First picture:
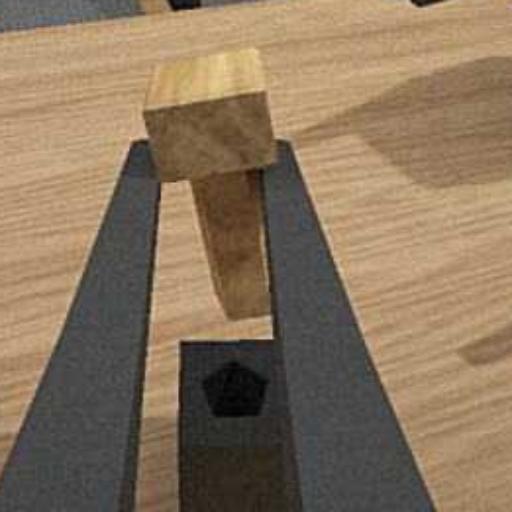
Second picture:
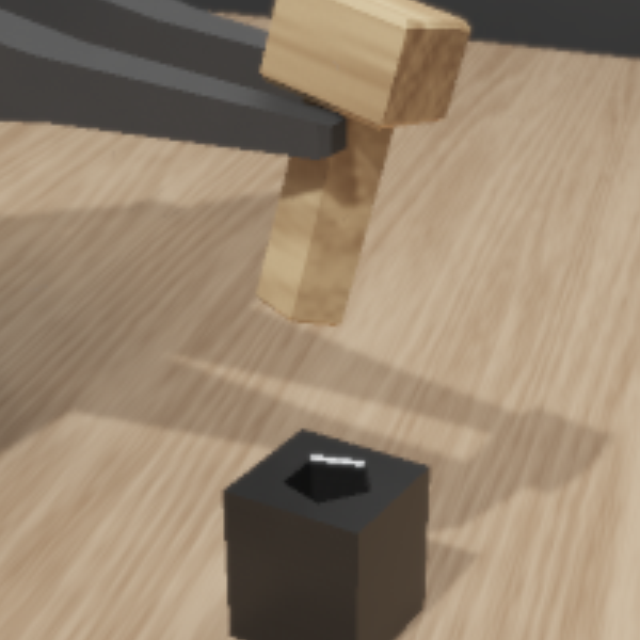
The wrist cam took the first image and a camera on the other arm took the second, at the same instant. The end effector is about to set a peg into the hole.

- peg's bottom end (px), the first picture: (250, 300)
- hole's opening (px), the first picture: (234, 388)
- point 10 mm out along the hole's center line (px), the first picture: (235, 359)
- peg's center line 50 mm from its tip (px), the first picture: (204, 76)
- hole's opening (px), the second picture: (328, 478)
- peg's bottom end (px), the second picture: (301, 310)
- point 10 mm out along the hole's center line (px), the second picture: (328, 428)
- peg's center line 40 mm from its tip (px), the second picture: (362, 68)
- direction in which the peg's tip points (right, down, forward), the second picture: [-0.30, 0.85, 0.43]
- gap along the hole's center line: 32 mm
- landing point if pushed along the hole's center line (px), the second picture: (303, 479)
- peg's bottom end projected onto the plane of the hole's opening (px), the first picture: (247, 402)
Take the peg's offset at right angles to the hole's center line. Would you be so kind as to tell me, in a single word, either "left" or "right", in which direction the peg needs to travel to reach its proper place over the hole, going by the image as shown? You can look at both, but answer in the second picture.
right
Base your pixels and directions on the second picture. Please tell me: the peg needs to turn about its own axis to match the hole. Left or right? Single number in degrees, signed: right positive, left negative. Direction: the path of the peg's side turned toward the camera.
1
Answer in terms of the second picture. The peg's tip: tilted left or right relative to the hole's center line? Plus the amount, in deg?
left, 14°
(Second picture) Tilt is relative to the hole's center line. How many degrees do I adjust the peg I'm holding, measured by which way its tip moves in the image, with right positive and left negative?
14°
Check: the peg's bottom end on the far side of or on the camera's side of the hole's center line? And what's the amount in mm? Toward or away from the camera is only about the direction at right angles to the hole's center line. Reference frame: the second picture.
0 mm
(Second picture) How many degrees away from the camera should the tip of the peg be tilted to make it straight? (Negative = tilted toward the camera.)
4°
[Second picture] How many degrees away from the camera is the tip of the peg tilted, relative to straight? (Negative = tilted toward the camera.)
-4°
